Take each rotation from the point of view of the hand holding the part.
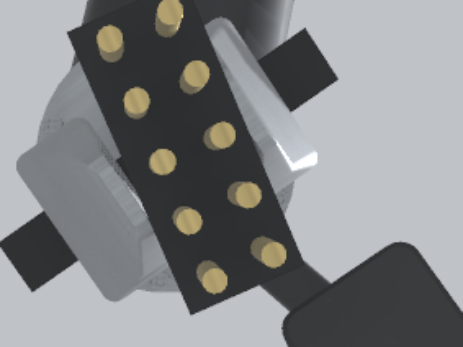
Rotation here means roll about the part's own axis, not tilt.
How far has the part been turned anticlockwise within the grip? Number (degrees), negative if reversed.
11
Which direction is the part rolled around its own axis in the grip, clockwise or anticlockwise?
Anticlockwise
